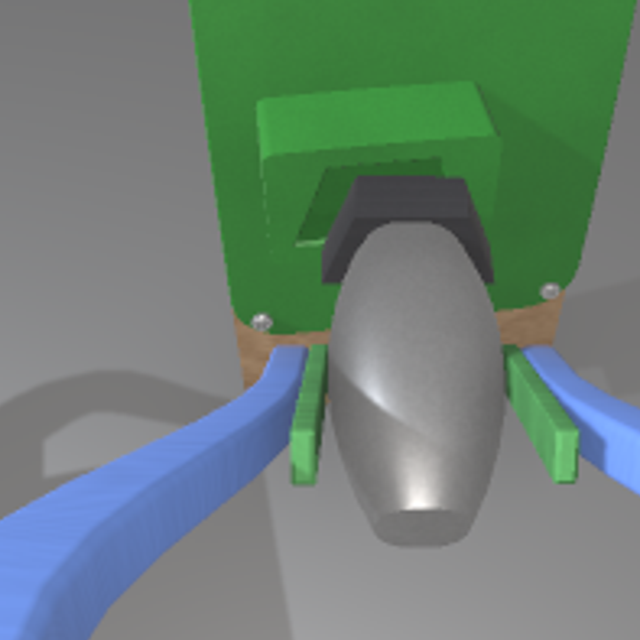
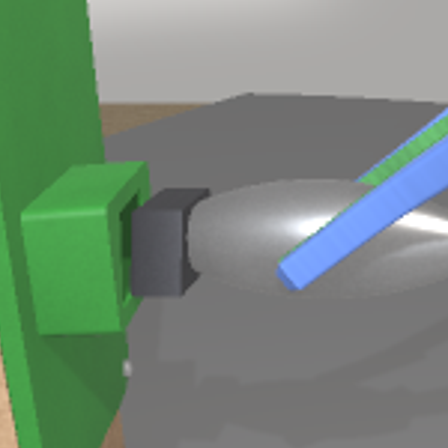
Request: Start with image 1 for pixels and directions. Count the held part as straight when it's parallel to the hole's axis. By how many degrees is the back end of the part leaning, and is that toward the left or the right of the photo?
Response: 8°, toward the left.
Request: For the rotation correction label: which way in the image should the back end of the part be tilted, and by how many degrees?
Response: Right, 8°
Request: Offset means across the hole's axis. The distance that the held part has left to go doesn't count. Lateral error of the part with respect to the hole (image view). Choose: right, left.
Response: Right
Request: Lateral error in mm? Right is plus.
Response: 3 mm
